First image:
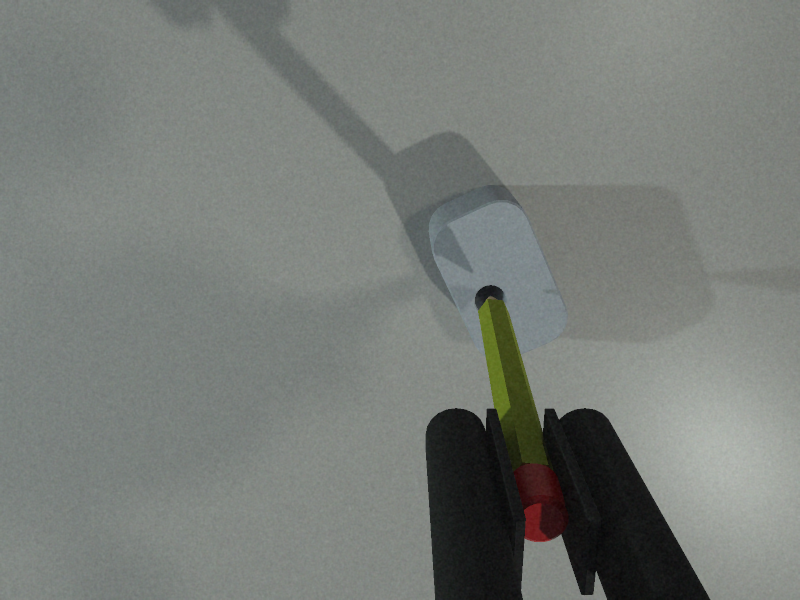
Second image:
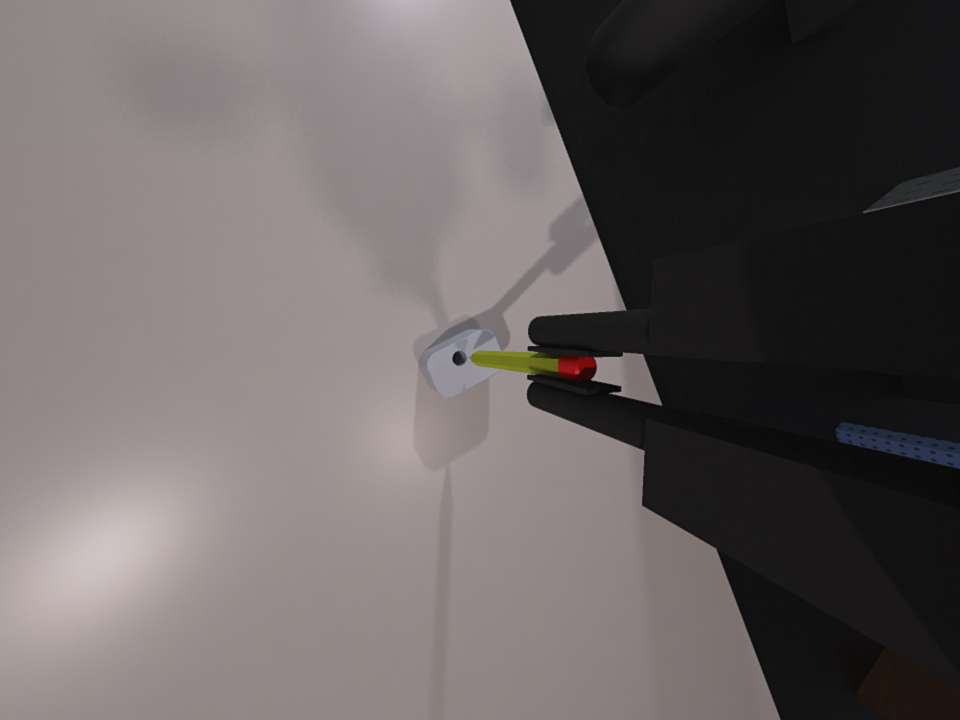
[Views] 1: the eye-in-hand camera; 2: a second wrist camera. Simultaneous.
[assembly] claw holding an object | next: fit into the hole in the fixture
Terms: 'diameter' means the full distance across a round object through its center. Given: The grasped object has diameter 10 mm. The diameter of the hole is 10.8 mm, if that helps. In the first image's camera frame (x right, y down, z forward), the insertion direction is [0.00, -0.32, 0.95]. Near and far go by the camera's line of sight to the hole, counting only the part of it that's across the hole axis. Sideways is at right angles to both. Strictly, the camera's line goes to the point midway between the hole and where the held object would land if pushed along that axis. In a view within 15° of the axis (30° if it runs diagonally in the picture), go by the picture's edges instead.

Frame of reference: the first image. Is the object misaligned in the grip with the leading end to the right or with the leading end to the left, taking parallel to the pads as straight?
right
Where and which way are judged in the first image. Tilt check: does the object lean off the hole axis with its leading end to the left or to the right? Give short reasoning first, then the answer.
Leading end at (490, 297)
50 mm back along its center line: (503, 357)
If it were straight, that would be at (511, 356)
The difference has a component of 7.8 px to the left
At about 3.72 px/mm, that's 7.8 / 3.72 = 2.1 mm
Its rear end leans asin(2.1 / 50) = 2° that way, so its leading end points to the right
Answer: right
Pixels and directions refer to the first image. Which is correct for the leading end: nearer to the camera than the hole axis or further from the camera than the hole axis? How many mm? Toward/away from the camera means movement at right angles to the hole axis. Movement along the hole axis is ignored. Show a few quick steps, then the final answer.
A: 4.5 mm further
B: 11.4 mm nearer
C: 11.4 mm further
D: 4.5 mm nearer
The first image: leading end at (490, 297), hole at (490, 300)
The second image: leading end at (469, 357), hole at (459, 358)
Let g be the gap along the axis, d the offset away from the first image's camera, and s the offset to the right in the first image
s ≈ 0.3 mm
In the first image it looks -1.0 mm out along the axis: 0.35 g + 0.94 d = -1.0
In the second image it looks 6.6 mm out along the axis: 0.33 g - 0.77 d + 0.54 s = 6.6
Solving: g = 9.1 mm, d = -4.5 mm
Answer: D
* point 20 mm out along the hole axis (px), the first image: (497, 320)
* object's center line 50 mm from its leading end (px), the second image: (501, 360)
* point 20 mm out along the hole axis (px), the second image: (469, 360)
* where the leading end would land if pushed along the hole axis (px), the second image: (465, 356)
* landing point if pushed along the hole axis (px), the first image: (487, 288)
